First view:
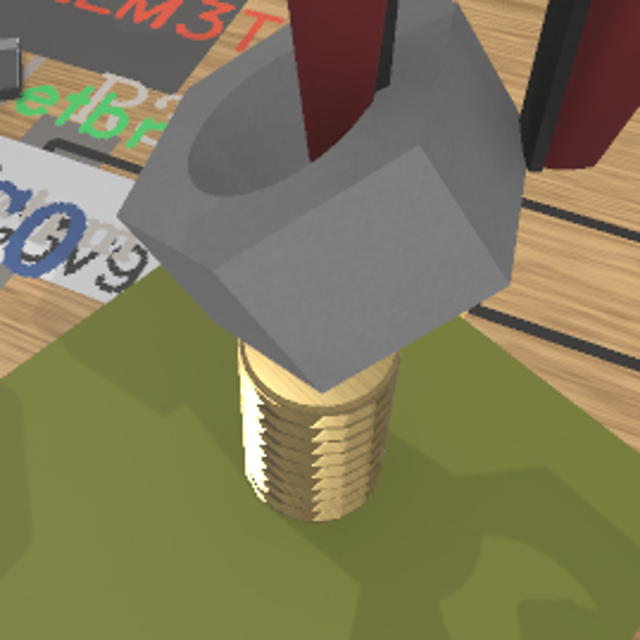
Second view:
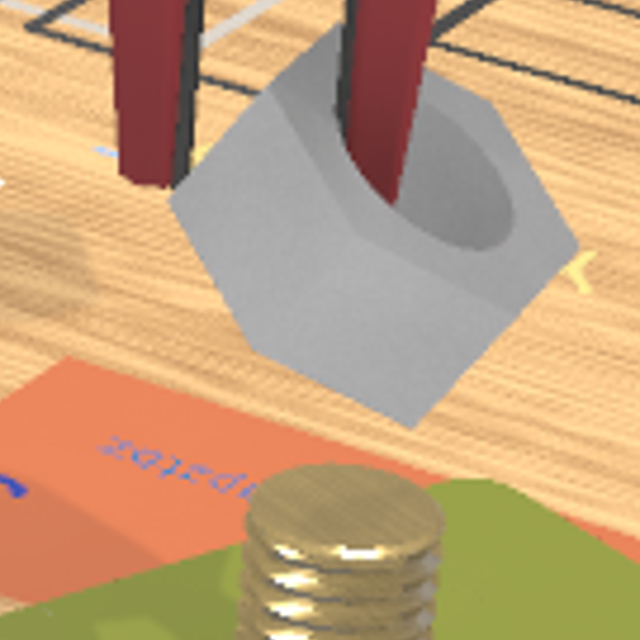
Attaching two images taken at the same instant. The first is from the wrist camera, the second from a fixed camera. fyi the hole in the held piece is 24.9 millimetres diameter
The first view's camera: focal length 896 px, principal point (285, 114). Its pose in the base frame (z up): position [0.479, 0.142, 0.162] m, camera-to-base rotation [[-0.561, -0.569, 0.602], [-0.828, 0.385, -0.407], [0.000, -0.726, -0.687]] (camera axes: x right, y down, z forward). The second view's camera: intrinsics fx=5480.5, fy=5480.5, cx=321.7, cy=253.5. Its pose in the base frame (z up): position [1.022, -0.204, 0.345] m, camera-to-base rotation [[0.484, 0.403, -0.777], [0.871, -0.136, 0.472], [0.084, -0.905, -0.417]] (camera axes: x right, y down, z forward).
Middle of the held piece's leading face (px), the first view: (370, 232)
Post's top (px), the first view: (319, 336)
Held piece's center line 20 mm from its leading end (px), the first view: (283, 114)
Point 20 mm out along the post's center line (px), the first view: (323, 249)
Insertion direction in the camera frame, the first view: [0.00, 0.73, 0.69]
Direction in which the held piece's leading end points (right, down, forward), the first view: [0.52, 0.71, 0.47]
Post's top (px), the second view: (346, 505)
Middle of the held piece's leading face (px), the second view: (323, 281)
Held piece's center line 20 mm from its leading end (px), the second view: (424, 169)
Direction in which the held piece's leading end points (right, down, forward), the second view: [-0.58, 0.64, 0.51]
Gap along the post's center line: 27.1 mm
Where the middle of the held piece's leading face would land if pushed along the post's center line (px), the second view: (304, 488)
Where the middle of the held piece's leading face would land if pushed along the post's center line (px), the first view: (357, 355)
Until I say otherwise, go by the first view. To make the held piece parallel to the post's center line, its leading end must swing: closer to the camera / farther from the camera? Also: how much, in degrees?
Farther, 6°
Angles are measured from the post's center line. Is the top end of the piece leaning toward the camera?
No
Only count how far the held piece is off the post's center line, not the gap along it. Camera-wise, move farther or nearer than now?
Farther
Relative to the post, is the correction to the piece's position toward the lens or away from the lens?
Away from the lens
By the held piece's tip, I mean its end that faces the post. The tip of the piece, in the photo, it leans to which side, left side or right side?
right
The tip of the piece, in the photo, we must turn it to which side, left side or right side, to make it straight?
left
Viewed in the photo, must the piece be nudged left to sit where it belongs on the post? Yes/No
Yes
